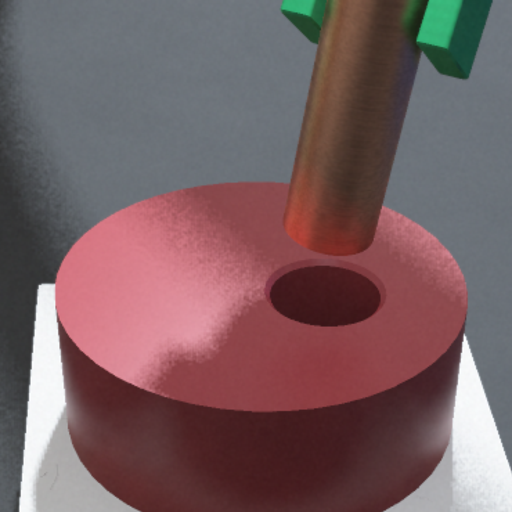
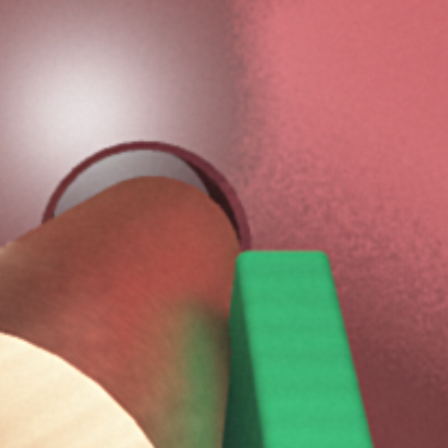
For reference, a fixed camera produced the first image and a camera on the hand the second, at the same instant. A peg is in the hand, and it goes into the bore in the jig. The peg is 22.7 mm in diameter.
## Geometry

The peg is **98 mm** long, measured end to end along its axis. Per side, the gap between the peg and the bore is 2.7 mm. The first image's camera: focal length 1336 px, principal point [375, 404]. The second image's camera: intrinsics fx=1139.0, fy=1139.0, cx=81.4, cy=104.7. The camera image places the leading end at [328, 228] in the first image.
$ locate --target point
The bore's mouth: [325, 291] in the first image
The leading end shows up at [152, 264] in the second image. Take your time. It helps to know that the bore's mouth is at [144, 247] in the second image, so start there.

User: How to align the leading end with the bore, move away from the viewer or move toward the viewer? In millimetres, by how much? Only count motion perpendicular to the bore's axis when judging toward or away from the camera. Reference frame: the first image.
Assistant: 0.0 mm
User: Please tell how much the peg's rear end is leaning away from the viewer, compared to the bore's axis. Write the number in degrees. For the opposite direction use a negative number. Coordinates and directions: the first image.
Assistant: -2.9
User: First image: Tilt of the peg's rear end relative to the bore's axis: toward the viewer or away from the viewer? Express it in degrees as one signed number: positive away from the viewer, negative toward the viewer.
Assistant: -2.9
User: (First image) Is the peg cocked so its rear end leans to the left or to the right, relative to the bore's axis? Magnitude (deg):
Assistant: 8.5° right
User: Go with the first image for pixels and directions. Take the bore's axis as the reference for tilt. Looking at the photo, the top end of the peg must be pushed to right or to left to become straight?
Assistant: left
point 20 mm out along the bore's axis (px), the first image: [328, 222]
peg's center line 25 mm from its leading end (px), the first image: [348, 139]
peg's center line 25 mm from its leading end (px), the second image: [130, 297]
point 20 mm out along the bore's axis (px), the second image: [153, 265]
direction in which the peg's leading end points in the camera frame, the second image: [0.16, 0.00, 0.99]
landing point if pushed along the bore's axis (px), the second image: [144, 247]
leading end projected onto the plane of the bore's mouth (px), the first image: [325, 291]
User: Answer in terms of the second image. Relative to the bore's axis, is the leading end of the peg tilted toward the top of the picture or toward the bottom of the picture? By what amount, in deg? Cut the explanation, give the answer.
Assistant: 0.8° up
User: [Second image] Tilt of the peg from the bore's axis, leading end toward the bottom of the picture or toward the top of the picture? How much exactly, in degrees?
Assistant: 0.8° up
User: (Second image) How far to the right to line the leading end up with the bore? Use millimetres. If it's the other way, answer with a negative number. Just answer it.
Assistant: 0.0
